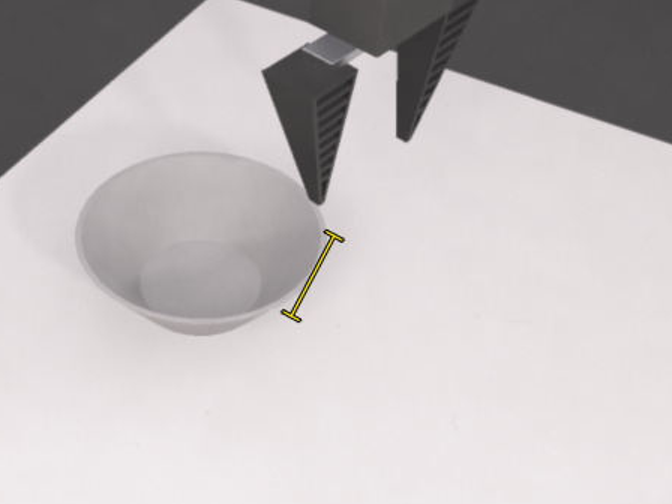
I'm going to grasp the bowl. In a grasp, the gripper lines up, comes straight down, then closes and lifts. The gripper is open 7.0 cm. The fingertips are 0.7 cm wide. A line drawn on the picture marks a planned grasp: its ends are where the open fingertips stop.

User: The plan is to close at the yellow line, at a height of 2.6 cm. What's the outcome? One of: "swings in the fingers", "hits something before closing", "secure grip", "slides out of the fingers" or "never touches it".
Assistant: hits something before closing
